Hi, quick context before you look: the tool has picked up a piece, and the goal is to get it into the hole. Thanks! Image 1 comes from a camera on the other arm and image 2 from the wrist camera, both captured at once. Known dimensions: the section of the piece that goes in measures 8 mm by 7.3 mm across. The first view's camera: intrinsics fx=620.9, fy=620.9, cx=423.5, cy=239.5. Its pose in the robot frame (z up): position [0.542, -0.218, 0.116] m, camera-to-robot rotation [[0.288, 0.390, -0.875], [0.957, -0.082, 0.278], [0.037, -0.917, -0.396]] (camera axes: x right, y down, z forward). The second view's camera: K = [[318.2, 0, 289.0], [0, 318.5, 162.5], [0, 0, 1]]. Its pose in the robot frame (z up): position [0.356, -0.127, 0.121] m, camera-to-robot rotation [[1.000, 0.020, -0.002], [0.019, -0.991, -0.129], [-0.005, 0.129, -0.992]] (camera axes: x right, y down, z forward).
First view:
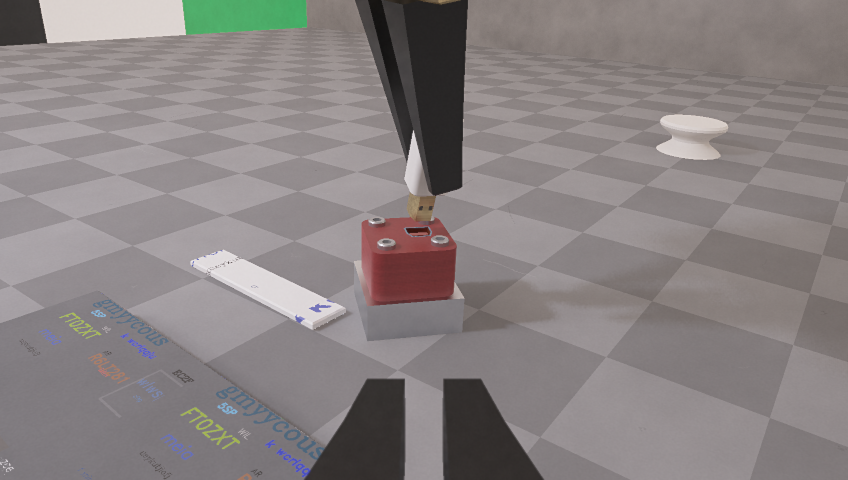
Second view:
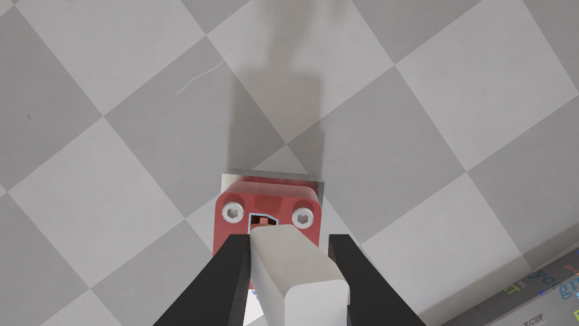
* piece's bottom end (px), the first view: (419, 215)
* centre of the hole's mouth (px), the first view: (418, 231)
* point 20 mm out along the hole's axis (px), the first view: (420, 177)
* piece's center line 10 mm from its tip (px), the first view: (424, 191)
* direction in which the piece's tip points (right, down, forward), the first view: [-0.17, 0.78, 0.61]
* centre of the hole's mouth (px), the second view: (262, 229)
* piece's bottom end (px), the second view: (263, 237)
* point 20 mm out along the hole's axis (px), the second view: (255, 258)
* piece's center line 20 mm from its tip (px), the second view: (281, 265)
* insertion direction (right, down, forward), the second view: [0.00, -0.13, 0.99]
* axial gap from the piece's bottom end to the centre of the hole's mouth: 7 mm
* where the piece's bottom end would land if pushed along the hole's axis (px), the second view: (265, 229)
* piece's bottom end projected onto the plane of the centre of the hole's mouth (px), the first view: (419, 232)
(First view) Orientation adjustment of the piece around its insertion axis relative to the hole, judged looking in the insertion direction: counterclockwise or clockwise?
clockwise
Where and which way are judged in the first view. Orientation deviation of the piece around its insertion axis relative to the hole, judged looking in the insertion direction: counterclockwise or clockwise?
counterclockwise
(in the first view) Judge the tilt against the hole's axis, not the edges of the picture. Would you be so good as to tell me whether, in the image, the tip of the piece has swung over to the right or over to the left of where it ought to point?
It has swung 8° over to the left.
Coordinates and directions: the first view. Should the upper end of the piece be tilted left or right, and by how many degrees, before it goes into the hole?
Left, 8 degrees
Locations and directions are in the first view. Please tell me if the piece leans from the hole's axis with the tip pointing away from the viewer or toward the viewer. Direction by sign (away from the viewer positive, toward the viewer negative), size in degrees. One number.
14
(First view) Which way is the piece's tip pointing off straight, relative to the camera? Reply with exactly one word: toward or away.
away
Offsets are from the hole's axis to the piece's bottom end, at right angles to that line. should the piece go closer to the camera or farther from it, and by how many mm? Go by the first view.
farther from the camera, 1 mm
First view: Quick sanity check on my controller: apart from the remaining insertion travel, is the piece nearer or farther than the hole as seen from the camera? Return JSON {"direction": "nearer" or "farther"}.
{"direction": "nearer"}
